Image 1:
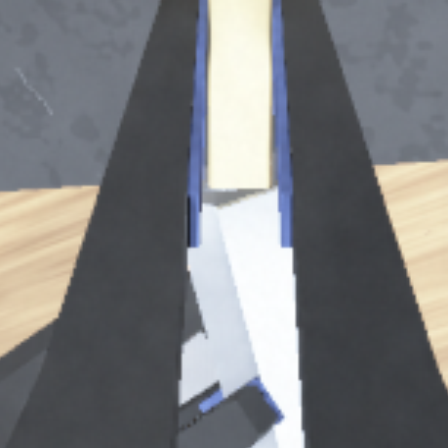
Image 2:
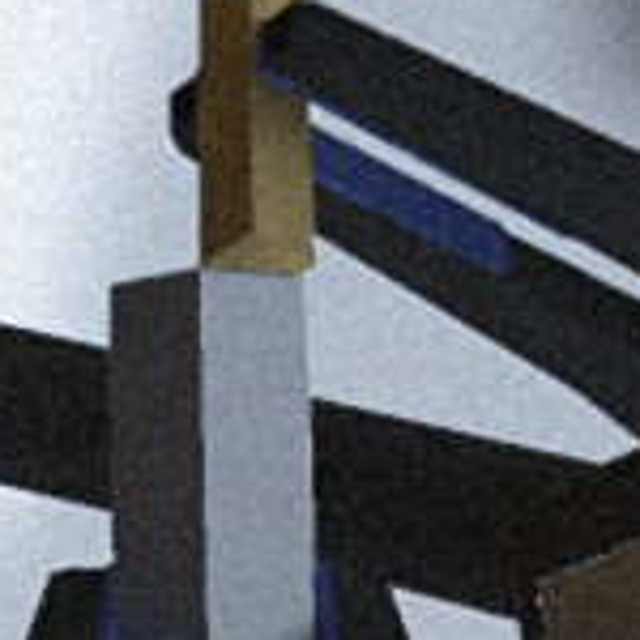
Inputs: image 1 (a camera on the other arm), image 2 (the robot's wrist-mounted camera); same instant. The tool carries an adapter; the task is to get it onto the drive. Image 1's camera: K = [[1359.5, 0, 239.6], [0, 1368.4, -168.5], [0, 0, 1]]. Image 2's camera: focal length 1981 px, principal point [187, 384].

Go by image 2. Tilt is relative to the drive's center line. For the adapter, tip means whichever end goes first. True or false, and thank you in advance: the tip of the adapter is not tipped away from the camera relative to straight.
True
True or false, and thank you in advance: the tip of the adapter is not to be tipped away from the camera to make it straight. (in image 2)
False
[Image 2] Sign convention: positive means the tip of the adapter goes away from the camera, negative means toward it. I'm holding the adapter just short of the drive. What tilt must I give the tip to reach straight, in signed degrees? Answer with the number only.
20
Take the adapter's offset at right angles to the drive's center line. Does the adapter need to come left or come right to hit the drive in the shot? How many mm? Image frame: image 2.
Right, 3.4 mm
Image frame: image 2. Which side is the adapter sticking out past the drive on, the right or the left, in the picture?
left
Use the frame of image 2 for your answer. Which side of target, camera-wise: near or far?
Near.
